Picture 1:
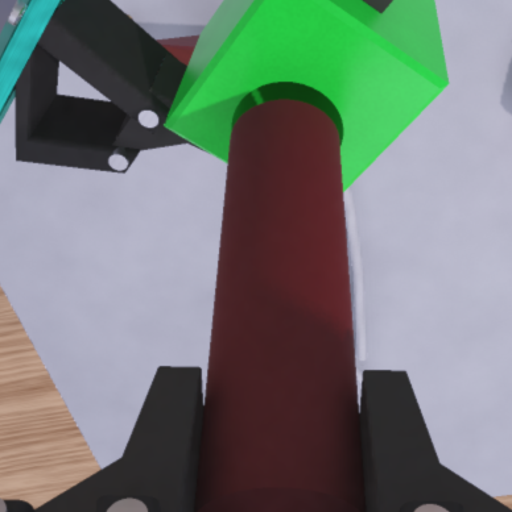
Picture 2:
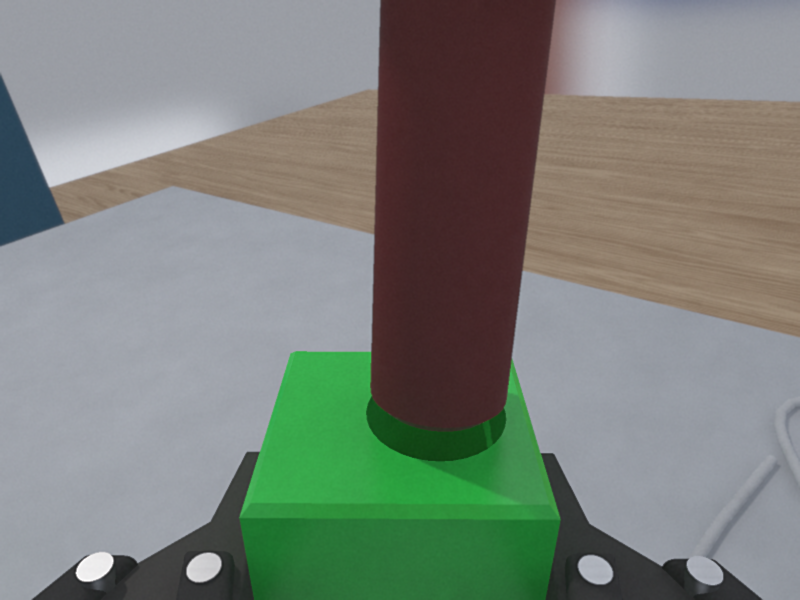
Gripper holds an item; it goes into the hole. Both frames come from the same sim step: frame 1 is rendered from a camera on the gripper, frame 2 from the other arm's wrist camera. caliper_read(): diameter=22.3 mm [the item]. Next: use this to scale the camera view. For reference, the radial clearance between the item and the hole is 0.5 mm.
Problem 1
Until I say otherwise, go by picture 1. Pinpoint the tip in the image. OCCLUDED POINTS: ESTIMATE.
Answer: [284, 137]

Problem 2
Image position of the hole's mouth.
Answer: [287, 130]

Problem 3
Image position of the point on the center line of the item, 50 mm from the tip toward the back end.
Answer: [282, 339]

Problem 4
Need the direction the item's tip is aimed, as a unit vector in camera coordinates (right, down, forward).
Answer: [0.01, -0.67, 0.74]

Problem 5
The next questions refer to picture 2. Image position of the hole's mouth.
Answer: [435, 411]

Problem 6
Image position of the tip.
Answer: [437, 399]

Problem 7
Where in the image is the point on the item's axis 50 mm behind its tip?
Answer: [461, 74]

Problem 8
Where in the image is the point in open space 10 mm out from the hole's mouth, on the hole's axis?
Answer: [437, 361]

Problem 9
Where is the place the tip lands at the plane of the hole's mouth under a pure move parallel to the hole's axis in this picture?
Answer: [436, 412]

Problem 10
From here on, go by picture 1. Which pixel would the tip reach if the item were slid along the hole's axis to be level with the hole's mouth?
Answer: [285, 130]

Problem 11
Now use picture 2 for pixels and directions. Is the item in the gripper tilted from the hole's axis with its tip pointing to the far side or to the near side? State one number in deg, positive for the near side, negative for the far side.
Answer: 7

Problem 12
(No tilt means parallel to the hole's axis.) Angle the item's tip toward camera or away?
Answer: away

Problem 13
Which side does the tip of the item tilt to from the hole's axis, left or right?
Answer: left

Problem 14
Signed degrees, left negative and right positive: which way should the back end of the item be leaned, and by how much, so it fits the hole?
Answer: -2°
